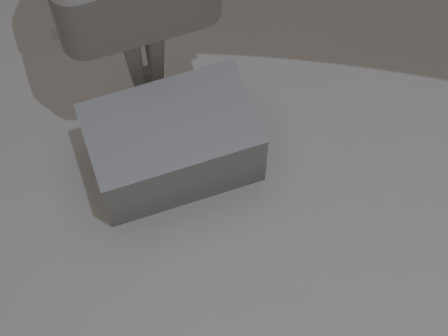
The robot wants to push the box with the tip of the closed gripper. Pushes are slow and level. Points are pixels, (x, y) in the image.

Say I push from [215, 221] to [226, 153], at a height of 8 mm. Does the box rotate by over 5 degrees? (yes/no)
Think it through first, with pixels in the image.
In the image, it goes mostly up.
The center of mass is at [172, 143]. Projected to the push's height, it's at [173, 156].
The push's line passes right of the center of mass.
Pushing up, right of the center of mass, turns it counterclockwise.
Answer: yes
